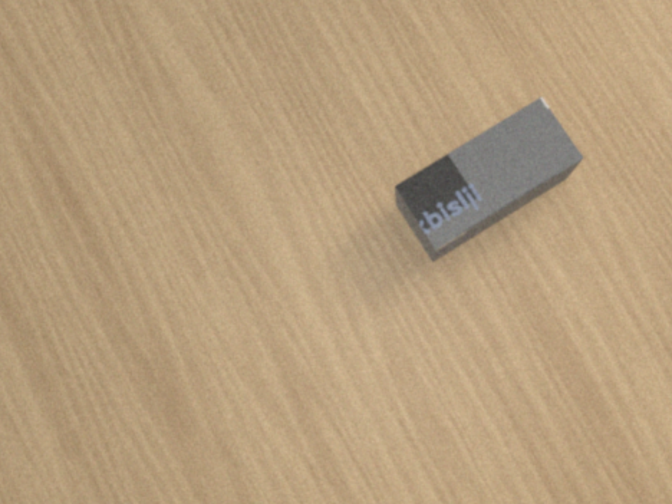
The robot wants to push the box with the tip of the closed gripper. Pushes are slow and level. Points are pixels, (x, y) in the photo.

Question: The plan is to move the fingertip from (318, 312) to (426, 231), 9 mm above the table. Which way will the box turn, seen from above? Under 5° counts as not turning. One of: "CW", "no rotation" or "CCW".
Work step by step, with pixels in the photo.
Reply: In the photo, it goes mostly right.
The center of mass is at (485, 182). Projected to the push's height, it's at (483, 186).
The push's line passes through the center of mass.
Pushing right, through the center of mass, slides it with almost no turn.
Answer: no rotation
